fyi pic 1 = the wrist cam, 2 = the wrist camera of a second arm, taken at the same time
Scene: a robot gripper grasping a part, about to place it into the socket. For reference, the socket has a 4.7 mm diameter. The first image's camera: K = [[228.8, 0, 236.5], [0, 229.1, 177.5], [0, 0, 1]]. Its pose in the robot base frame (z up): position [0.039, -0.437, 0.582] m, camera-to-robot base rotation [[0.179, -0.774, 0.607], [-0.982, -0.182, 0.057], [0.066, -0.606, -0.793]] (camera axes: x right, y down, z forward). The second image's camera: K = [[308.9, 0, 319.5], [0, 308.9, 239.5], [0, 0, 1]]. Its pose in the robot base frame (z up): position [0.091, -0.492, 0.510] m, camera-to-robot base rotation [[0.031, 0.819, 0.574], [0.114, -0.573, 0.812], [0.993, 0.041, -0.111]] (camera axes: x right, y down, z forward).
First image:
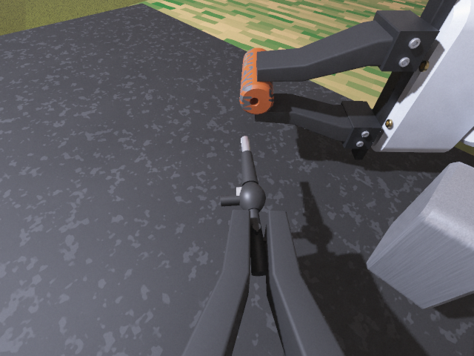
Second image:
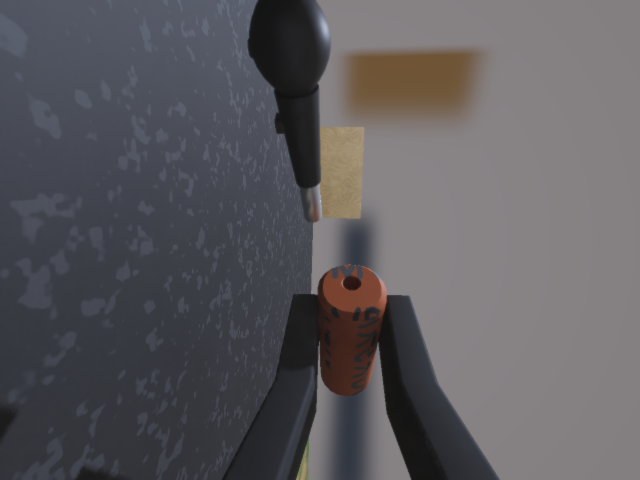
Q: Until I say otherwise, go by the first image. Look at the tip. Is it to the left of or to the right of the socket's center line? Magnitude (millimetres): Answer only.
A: 4.3 mm left
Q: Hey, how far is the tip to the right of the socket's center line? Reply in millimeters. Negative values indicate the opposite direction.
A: -4.3
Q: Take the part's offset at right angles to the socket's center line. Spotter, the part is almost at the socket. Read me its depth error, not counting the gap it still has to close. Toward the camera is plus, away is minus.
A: -9.7 mm
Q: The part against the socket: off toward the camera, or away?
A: away
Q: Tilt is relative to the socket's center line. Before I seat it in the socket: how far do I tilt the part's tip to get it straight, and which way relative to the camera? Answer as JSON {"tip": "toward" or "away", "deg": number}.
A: {"tip": "away", "deg": 3}
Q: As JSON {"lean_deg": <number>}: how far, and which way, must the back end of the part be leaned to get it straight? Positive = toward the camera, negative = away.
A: {"lean_deg": 3}
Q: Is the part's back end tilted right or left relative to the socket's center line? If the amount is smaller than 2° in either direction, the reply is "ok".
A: Right
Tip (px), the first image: [244, 138]
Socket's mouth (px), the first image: [254, 102]
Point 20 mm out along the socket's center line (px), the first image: [253, 125]
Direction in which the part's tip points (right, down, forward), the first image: [-0.06, -0.81, 0.59]
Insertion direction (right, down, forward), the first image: [0.06, -0.77, 0.63]
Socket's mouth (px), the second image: [351, 283]
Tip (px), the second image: [313, 216]
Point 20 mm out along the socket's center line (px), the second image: [355, 224]
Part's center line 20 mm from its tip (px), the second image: [303, 140]
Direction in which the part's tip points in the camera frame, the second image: [0.08, 0.66, 0.75]
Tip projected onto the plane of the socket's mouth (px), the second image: [315, 270]
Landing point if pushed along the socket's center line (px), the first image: [246, 116]
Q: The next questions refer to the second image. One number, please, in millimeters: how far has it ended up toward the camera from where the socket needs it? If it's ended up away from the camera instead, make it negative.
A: -4.2 mm
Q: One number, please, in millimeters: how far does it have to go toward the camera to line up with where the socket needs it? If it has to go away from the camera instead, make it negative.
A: +4.2 mm
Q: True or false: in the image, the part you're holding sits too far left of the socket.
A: True
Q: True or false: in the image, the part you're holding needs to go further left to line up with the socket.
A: False
